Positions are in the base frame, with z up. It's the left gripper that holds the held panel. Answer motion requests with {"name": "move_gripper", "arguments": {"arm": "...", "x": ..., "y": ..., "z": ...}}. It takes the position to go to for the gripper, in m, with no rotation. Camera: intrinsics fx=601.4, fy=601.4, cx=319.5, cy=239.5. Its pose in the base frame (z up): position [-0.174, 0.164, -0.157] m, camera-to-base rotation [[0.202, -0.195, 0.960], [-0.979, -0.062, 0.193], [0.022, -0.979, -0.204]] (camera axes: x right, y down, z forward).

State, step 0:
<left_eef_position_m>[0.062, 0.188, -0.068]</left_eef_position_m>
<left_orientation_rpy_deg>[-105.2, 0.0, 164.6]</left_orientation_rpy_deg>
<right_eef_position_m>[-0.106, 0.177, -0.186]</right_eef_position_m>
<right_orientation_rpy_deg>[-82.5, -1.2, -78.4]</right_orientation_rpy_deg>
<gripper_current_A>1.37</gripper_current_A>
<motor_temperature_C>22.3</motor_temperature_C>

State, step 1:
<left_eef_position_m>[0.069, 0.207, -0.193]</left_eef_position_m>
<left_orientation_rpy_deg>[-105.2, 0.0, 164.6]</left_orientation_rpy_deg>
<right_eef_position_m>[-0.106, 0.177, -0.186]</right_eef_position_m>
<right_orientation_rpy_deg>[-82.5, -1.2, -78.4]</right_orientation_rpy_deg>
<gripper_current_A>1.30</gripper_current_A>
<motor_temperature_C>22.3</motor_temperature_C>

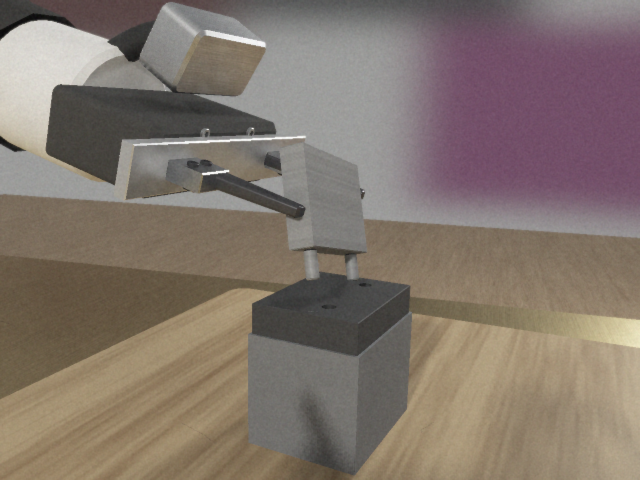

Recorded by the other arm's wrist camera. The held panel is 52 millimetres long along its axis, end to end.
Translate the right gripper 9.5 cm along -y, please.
{"name": "move_gripper", "arguments": {"arm": "right", "x": -0.106, "y": 0.082, "z": -0.186}}
